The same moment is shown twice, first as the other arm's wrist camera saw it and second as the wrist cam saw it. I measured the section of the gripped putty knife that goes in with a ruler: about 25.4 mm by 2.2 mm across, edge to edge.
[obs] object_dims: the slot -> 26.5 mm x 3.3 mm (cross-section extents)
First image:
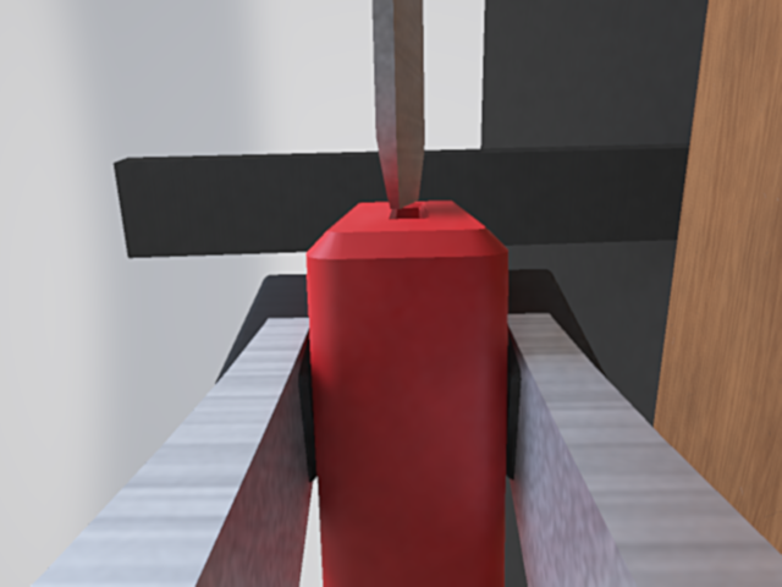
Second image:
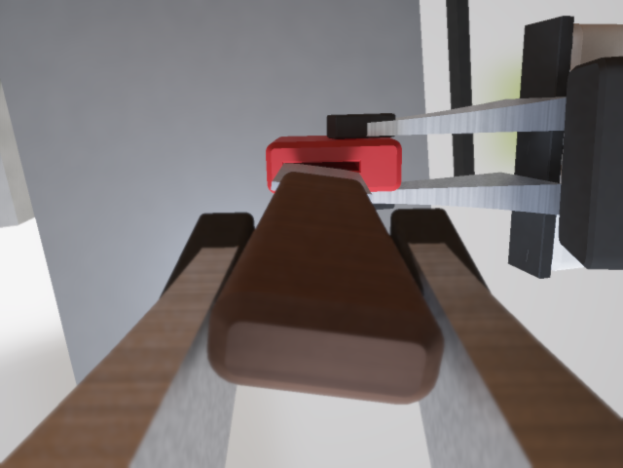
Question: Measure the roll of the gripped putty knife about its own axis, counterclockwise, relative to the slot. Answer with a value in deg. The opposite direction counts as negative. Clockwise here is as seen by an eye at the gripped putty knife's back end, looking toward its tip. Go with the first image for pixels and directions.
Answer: -9
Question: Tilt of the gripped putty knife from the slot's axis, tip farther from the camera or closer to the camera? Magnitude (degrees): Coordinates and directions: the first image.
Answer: 0 degrees
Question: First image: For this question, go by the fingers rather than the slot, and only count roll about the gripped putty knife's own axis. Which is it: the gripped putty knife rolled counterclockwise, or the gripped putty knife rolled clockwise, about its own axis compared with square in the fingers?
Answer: clockwise
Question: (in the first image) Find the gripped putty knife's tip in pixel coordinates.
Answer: (405, 204)
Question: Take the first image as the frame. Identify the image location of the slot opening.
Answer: (408, 209)
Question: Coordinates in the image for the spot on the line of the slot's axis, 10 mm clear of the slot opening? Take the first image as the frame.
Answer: (407, 129)
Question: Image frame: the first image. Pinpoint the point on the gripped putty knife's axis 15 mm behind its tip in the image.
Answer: (403, 82)
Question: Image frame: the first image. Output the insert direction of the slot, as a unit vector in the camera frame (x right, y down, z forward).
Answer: [0.02, 0.98, 0.20]
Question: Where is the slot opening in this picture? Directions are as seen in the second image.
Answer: (321, 167)
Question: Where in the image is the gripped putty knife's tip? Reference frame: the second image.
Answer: (321, 168)
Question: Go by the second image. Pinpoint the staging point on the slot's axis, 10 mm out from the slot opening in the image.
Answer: (321, 170)
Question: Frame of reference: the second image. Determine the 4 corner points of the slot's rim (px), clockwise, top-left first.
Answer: (283, 163), (359, 161), (359, 170), (284, 172)
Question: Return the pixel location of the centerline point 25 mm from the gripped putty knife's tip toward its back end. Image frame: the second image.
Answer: (321, 178)
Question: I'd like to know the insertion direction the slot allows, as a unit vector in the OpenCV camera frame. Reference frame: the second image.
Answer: [0.02, -0.24, 0.97]
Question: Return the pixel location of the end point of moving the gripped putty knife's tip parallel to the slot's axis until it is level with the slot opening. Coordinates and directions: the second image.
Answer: (321, 168)
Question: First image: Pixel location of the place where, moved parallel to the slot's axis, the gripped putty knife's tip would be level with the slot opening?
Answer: (405, 209)
